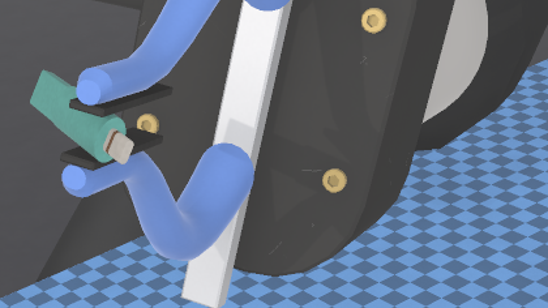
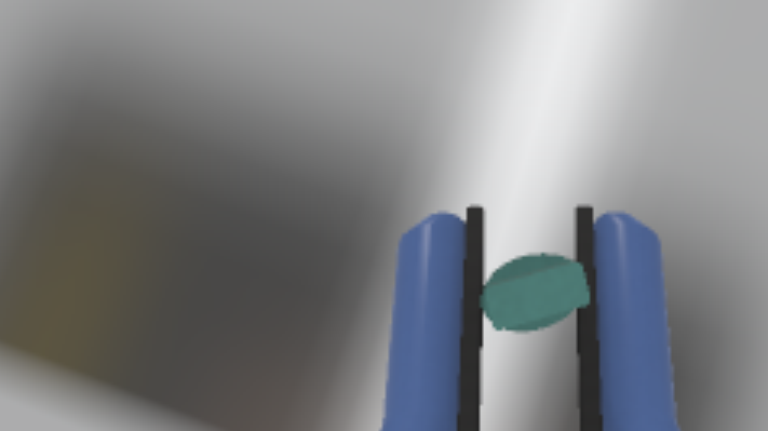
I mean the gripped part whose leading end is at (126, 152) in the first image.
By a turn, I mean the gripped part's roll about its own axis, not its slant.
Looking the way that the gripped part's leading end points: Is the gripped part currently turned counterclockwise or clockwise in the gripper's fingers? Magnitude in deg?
14 degrees counterclockwise
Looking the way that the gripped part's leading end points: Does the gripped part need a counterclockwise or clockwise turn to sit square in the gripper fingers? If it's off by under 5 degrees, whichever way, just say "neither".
clockwise
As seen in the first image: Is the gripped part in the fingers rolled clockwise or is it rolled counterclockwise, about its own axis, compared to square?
clockwise
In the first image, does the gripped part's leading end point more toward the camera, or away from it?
toward
